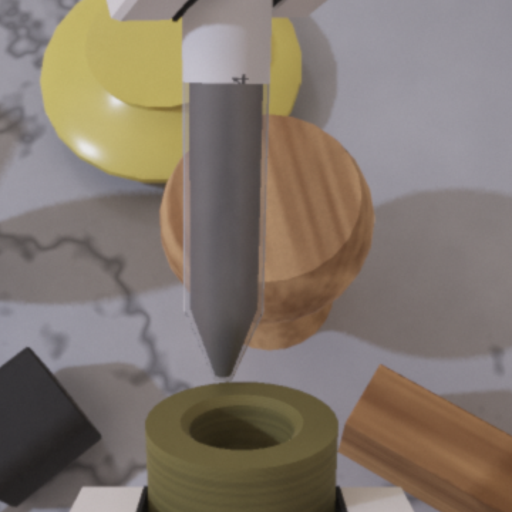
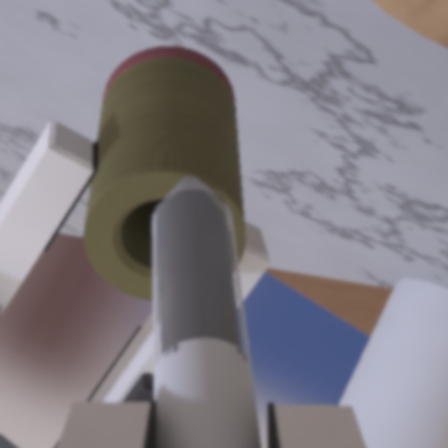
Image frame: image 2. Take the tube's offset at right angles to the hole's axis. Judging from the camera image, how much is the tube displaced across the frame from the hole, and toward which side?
5 mm toward the right
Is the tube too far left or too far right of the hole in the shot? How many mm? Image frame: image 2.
Right, 5 mm
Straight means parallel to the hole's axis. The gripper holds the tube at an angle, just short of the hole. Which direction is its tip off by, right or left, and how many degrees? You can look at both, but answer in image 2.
Left, 2 degrees
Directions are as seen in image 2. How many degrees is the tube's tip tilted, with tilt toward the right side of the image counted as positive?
-2°
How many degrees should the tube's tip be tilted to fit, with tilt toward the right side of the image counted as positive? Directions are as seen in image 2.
2°
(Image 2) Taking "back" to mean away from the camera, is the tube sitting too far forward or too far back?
too far forward
